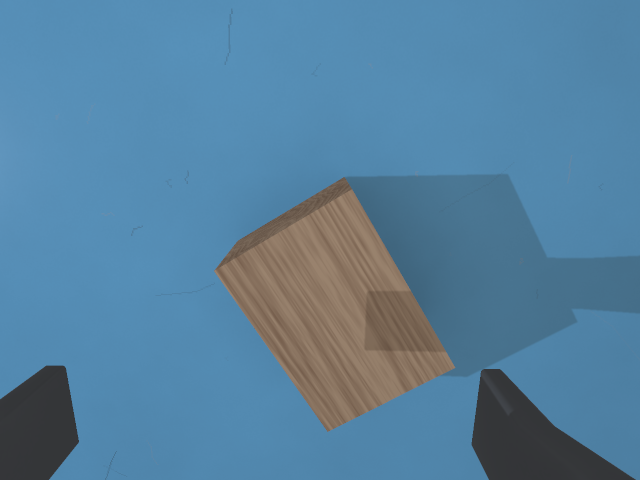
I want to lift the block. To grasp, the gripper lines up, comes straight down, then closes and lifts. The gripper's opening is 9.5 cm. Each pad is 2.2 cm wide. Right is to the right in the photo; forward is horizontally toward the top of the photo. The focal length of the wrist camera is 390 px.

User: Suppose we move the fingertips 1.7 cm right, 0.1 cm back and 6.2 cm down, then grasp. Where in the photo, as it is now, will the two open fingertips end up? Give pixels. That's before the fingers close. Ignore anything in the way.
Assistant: (213, 302) and (457, 304)

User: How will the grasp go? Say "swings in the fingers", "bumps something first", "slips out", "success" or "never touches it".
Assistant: success

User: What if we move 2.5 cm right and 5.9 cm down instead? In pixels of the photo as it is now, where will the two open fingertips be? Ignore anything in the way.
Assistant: (233, 302) and (482, 304)

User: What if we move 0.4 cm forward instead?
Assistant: (69, 390) and (477, 393)

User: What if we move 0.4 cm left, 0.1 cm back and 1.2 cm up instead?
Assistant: (19, 448) and (477, 451)

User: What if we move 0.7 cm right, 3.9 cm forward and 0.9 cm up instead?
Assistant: (48, 257) and (555, 262)

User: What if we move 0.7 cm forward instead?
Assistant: (67, 380) and (479, 383)

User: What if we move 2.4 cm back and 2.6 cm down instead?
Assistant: (134, 416) and (436, 419)
